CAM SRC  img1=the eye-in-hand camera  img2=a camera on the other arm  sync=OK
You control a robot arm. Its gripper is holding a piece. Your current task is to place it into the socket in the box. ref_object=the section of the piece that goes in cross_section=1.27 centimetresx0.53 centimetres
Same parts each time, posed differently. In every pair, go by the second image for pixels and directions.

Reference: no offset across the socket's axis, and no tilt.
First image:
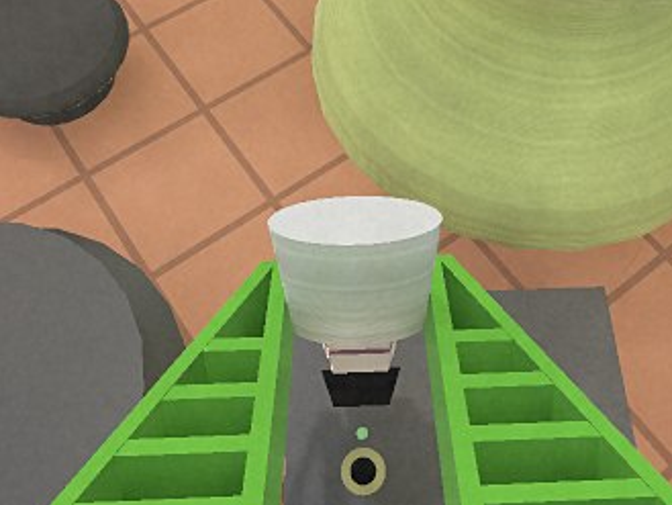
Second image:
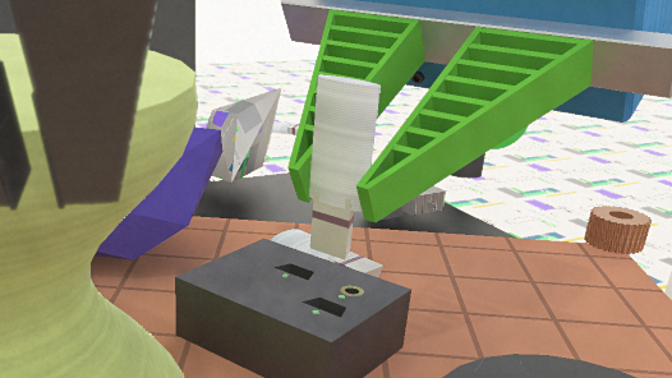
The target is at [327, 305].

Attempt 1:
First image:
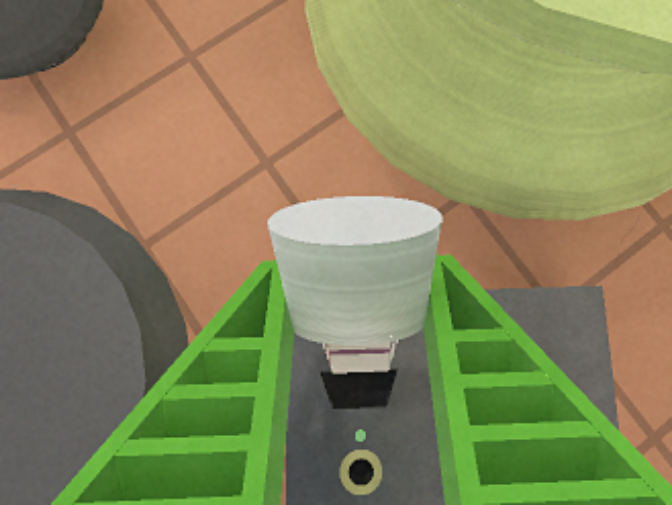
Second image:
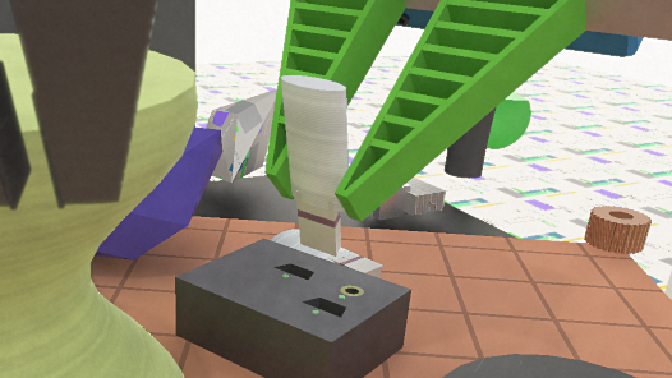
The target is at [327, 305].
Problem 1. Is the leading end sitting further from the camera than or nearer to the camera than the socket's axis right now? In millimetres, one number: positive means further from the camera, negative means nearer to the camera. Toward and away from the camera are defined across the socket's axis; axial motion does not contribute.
-4.2
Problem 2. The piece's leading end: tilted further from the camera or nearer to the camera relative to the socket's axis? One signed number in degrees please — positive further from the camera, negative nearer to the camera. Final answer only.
13
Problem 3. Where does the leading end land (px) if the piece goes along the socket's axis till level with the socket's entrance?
[317, 311]
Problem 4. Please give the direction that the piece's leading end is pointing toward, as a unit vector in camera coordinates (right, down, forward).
[0.11, 0.78, 0.62]

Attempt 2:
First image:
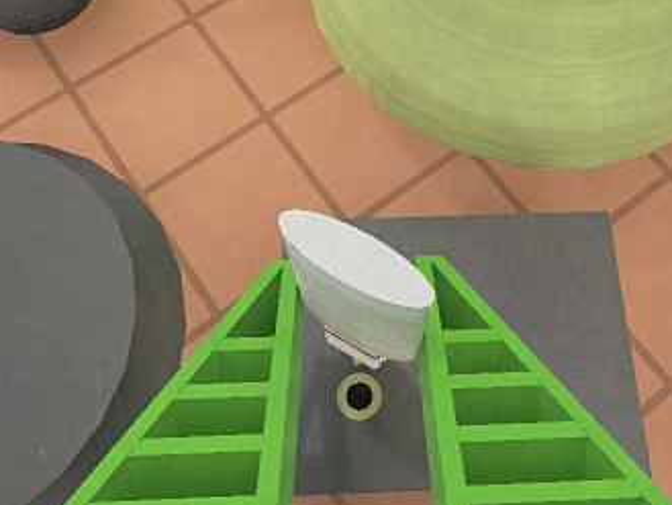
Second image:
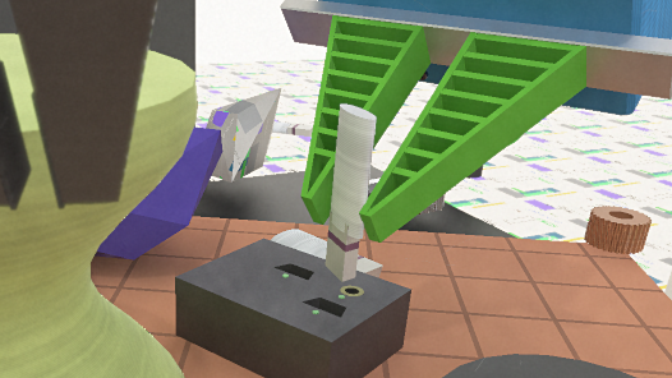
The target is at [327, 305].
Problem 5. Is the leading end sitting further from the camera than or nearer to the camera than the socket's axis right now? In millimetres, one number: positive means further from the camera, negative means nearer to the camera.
6.0
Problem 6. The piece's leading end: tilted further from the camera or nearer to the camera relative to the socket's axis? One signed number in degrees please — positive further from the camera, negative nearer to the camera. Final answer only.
0
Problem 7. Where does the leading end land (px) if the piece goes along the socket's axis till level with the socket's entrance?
[338, 298]
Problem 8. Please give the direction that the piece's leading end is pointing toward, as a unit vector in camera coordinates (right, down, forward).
[-0.04, 0.89, 0.45]

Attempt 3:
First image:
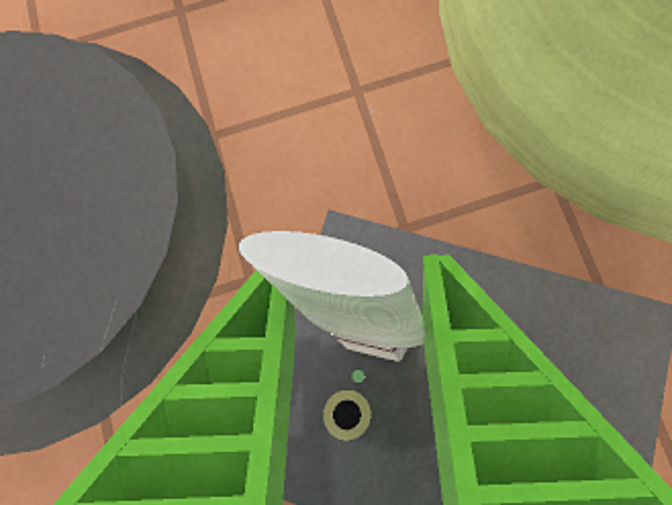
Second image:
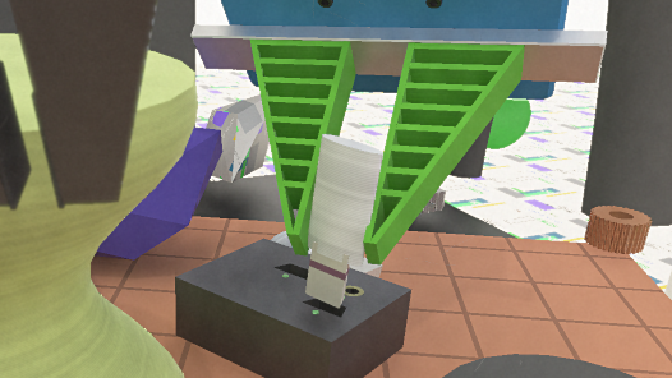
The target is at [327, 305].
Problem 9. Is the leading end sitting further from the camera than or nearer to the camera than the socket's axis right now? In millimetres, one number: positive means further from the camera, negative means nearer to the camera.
2.3
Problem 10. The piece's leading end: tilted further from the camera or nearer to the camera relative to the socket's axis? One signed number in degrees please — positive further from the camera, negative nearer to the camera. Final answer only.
3
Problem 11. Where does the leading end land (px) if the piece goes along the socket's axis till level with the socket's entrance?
[326, 302]
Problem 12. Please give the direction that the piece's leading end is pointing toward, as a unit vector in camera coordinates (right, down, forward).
[-0.09, 0.86, 0.50]

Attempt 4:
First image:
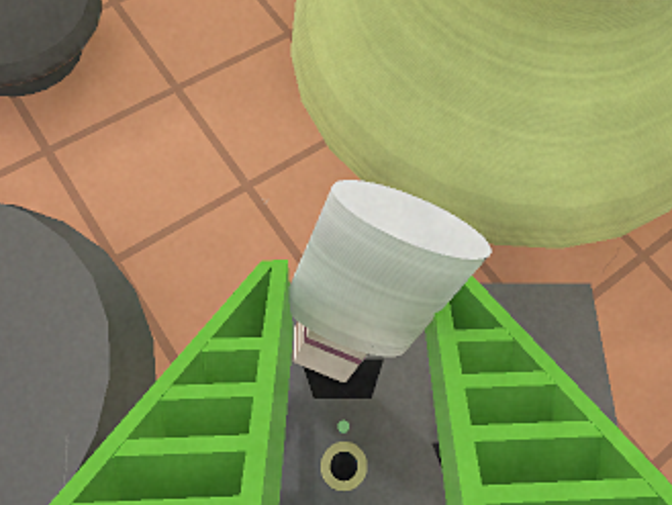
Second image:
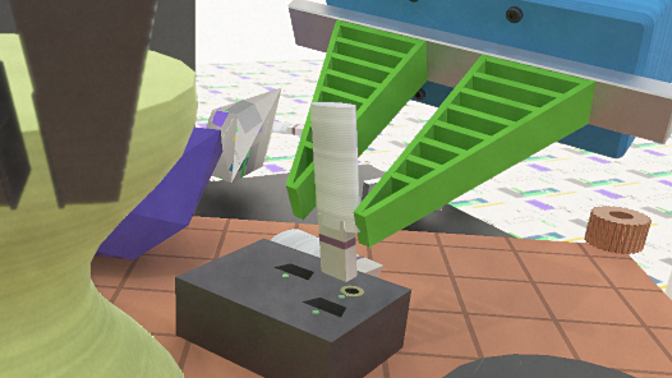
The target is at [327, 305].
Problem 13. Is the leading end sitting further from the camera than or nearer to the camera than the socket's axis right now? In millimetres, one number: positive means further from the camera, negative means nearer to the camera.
-2.0
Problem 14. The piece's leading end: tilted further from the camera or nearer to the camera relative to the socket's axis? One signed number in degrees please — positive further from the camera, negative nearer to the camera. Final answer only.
-4
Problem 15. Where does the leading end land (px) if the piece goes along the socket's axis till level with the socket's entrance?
[337, 309]
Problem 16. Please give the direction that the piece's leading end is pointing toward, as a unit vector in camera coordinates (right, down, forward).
[0.09, 0.93, 0.36]

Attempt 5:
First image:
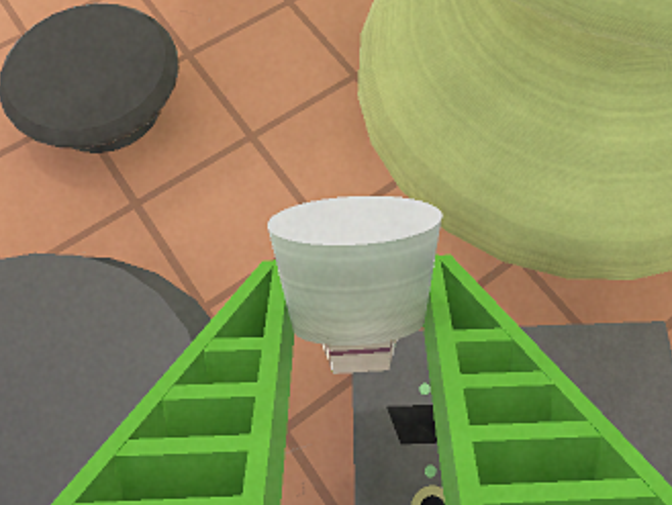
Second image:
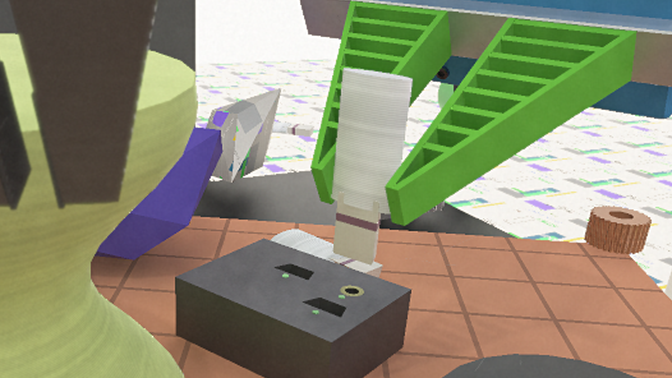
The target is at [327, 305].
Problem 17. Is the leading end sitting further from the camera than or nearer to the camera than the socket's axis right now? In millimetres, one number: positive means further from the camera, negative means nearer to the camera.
-11.3
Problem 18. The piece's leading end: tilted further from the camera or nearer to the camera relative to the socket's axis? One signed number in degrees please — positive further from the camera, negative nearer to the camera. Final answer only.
0
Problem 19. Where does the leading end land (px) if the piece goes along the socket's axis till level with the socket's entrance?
[349, 325]
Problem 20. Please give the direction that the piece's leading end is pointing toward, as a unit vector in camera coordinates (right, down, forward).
[-0.04, 0.89, 0.45]
